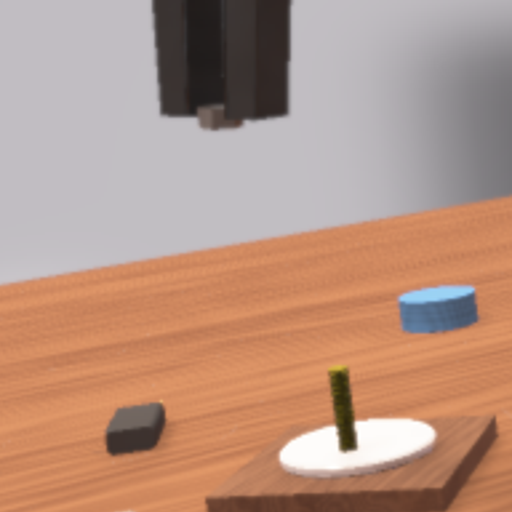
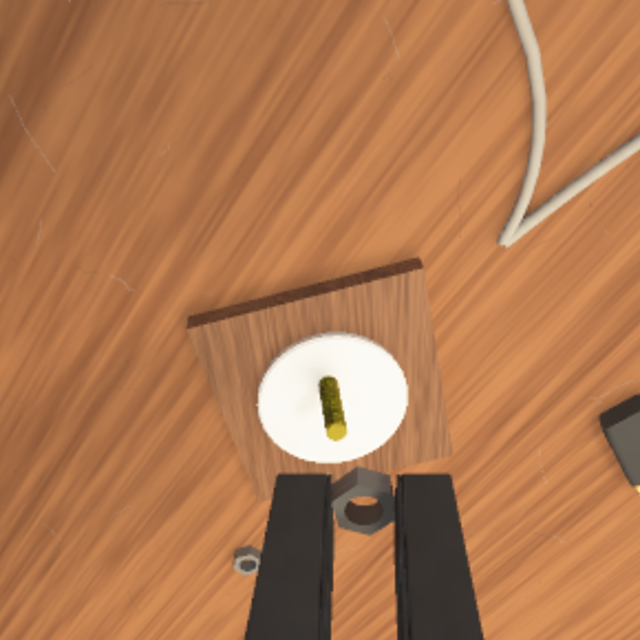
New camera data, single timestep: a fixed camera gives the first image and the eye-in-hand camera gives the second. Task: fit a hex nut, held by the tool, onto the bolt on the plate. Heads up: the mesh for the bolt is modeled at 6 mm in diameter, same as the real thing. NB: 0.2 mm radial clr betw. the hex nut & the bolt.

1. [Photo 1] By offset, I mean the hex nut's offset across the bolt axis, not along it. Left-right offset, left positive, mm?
21.2 mm

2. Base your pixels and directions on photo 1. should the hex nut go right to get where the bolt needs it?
yes

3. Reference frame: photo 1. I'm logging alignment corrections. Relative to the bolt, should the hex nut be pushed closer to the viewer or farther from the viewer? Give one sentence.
It should be pushed farther from the viewer.

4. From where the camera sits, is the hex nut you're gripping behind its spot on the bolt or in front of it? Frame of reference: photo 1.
In front

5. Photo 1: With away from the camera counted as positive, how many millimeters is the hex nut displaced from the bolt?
-35.0 mm
